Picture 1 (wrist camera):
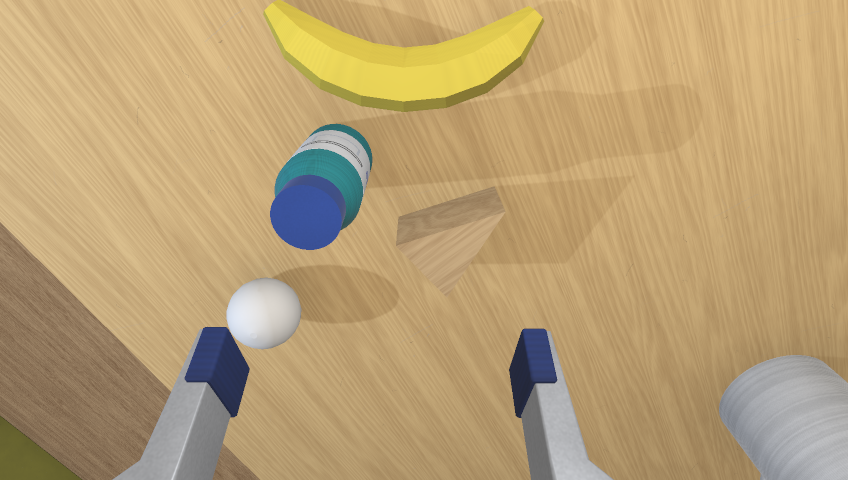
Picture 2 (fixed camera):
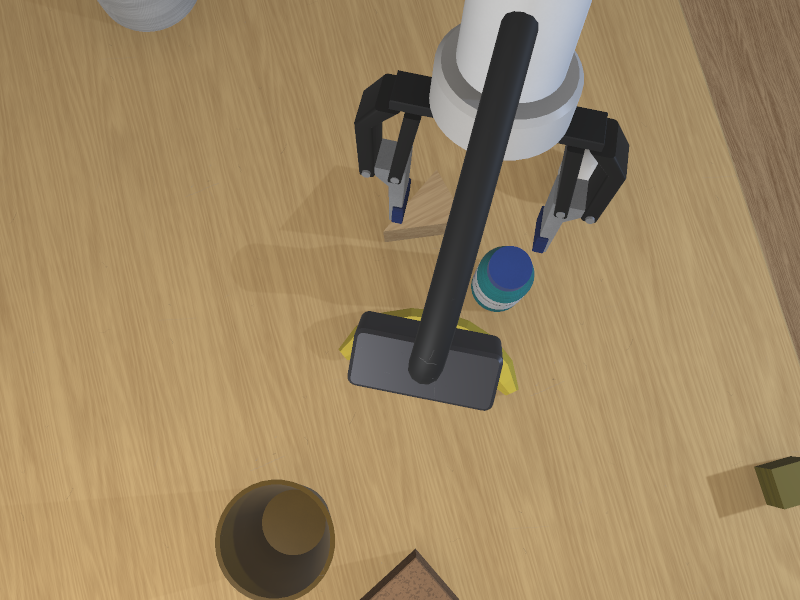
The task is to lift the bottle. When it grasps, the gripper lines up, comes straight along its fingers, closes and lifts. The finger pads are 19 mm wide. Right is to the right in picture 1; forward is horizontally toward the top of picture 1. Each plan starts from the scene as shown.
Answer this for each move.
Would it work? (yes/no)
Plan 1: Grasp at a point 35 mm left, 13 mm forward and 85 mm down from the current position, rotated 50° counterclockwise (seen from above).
yes
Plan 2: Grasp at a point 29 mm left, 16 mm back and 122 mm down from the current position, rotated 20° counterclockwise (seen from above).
no
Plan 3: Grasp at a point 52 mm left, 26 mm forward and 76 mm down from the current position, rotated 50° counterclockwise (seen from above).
no
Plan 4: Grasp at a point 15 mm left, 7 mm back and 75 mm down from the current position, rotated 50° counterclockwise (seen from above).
no
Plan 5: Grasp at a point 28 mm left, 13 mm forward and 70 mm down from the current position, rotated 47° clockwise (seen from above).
yes
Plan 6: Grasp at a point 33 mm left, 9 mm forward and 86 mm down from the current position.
yes
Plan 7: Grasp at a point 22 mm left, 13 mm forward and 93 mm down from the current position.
yes
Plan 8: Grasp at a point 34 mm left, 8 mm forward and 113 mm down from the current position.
yes
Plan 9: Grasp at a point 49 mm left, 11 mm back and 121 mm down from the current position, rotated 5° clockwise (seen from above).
no
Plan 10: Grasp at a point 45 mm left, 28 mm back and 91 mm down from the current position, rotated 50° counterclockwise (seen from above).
no
